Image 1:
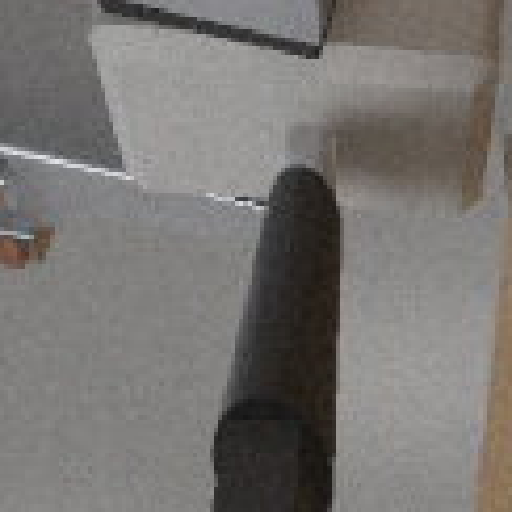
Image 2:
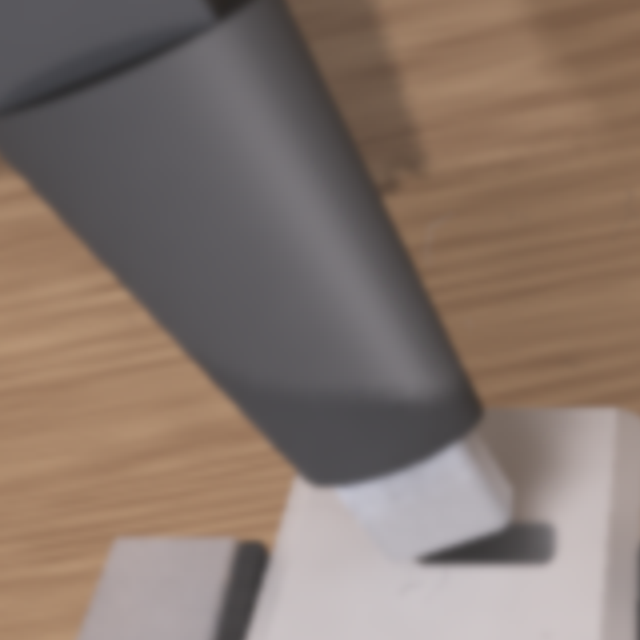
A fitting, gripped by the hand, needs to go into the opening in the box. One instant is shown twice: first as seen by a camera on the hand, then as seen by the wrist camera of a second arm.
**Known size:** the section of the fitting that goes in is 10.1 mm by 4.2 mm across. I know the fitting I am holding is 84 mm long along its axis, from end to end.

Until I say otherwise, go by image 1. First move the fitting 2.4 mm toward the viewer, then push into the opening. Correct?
Not yet. That move goes the wrong way. Swing the fitting's tail end 20° away from the viewer, pivoting on its leading end. Twist it 5° clockwise, as seen from its tail end. Move the fitting 2.4 mm away from the viewer. Then slide it straight in.
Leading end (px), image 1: (312, 162)
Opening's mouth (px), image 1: (313, 159)
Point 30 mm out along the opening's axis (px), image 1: (292, 436)
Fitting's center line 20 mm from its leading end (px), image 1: (295, 305)
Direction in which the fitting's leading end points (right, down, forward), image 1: [0.00, -0.80, 0.60]
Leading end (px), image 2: (451, 526)
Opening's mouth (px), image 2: (486, 543)
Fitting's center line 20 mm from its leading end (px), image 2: (307, 319)
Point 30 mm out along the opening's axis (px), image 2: (430, 192)
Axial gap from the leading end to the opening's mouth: 1.8 mm
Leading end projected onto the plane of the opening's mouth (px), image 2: (454, 543)
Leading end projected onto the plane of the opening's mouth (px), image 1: (314, 146)
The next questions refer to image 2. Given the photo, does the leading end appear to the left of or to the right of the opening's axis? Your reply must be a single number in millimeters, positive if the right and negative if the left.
-2.3
